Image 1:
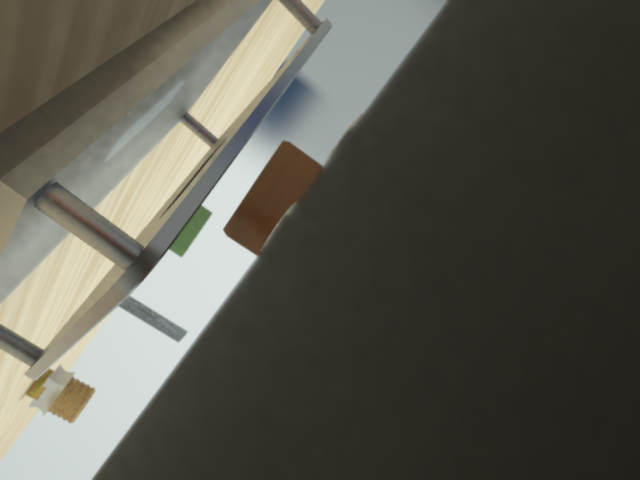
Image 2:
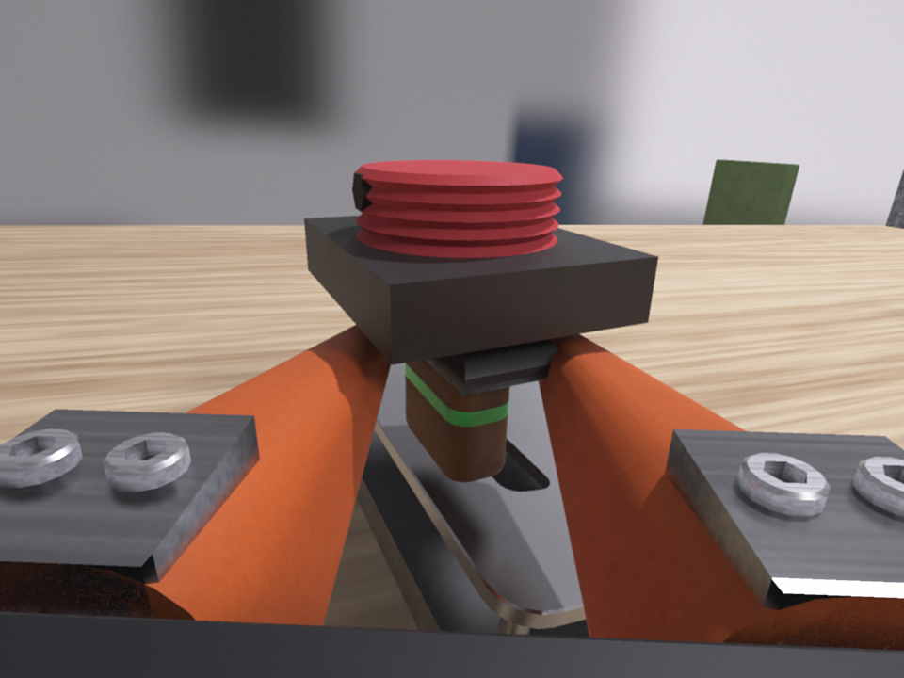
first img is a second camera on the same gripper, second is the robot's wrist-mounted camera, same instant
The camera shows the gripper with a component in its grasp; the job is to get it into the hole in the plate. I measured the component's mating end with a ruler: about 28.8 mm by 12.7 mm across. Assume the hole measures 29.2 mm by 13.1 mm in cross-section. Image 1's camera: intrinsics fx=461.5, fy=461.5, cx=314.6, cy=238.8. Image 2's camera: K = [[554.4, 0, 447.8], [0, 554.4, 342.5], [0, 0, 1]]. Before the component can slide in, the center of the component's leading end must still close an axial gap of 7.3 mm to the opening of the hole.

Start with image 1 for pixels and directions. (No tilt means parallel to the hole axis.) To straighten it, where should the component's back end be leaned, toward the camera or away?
It should be leaned away from the camera.

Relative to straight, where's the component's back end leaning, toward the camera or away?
It's leaning toward the camera.

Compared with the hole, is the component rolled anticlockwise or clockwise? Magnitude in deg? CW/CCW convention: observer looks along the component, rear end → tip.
1 deg anticlockwise

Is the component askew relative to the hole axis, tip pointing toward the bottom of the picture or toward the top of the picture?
Down

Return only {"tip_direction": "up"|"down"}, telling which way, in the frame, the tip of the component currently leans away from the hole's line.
{"tip_direction": "down"}

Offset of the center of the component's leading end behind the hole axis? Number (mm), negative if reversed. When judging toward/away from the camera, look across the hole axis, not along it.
-15.0

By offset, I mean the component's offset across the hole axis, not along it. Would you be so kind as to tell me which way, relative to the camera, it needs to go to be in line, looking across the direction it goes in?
Away from the camera

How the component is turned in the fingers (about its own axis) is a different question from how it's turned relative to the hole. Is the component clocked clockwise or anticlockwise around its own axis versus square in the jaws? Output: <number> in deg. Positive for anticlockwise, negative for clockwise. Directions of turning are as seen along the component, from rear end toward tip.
+27
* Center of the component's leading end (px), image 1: x=254, y=182
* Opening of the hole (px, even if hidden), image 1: x=204, y=184
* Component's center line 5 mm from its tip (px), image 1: x=272, y=195
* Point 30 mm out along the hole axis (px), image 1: x=292, y=256
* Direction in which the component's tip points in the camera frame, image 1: [-0.81, -0.56, -0.19]
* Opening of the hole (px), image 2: x=499, y=456
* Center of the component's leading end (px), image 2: x=451, y=443
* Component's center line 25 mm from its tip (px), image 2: x=454, y=333
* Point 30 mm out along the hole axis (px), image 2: x=524, y=336
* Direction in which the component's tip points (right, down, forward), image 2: [-0.02, 0.93, 0.37]
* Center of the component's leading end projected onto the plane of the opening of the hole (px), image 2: x=446, y=473
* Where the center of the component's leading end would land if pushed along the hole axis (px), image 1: x=229, y=161
